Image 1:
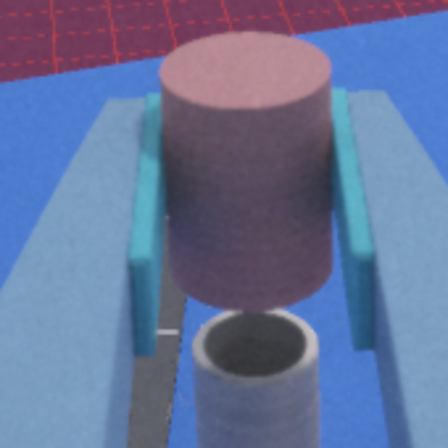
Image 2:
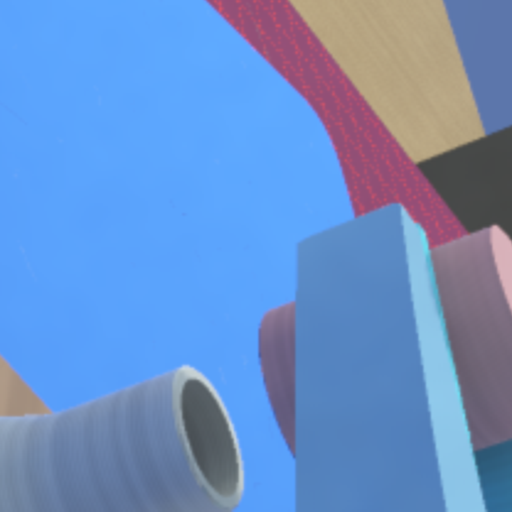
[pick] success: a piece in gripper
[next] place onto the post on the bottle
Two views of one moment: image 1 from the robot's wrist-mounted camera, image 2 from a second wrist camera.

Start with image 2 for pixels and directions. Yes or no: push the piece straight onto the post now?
Yes. It's lined up and straight, so slide it straight on.
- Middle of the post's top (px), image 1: (255, 343)
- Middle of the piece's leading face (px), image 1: (251, 264)
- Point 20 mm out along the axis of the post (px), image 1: (249, 163)
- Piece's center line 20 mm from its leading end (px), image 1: (245, 77)
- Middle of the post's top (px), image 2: (210, 436)
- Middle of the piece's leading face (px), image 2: (300, 401)
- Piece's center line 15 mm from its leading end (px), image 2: (465, 344)
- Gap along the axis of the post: 8.8 mm
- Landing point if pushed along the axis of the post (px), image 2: (209, 434)
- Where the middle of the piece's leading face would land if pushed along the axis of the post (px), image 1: (253, 342)
